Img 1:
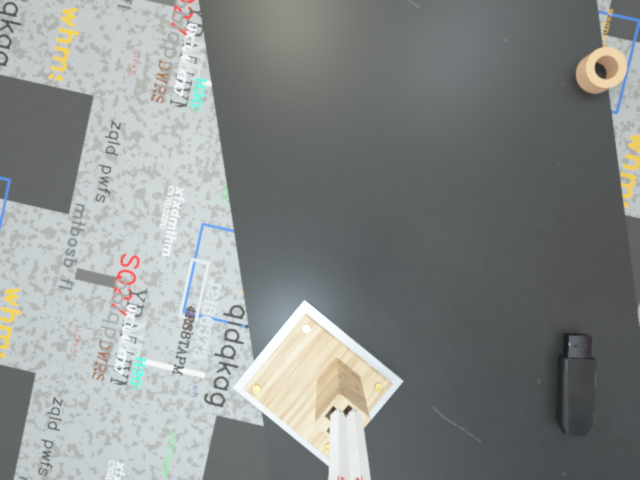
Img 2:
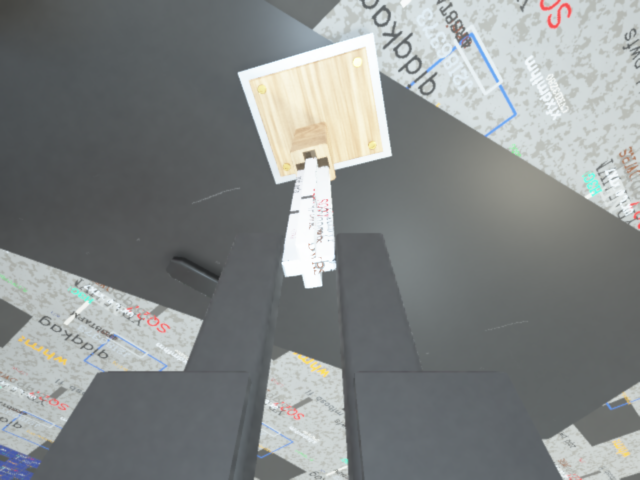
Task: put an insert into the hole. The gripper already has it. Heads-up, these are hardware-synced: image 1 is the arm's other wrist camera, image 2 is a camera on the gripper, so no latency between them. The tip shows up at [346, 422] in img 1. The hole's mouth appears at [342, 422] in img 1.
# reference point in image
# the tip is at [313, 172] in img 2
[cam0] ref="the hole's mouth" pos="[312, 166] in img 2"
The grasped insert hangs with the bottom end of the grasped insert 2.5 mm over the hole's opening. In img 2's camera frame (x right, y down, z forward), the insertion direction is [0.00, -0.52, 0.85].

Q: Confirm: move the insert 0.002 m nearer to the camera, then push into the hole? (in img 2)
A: Not yet. Swing the insert's back end 2° further from the camera, pivoting on its tip. Turn it 5° anticlockwise, as seen from its back end. Then make that move, and guide it straight in.
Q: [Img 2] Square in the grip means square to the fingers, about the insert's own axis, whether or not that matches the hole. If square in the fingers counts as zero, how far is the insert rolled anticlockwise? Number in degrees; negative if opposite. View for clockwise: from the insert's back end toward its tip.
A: 9
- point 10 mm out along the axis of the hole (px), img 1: [343, 436]
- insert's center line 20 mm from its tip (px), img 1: [347, 455]
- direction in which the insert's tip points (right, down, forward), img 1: [0.05, -0.04, 1.00]
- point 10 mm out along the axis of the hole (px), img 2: [312, 174]
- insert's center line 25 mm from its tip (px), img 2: [312, 194]
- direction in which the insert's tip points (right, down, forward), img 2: [0.00, -0.49, 0.87]
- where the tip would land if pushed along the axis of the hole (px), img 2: [313, 170]
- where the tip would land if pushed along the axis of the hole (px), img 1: [345, 418]
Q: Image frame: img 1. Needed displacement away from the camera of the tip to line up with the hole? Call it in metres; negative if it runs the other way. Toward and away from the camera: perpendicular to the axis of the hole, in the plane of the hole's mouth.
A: 0.001
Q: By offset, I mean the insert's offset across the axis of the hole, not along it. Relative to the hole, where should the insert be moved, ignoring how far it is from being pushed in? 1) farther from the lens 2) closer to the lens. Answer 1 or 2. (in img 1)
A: 1
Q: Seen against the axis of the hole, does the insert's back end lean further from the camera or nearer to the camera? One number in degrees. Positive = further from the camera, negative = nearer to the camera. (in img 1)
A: 1
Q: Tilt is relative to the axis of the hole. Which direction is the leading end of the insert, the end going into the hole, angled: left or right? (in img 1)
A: right
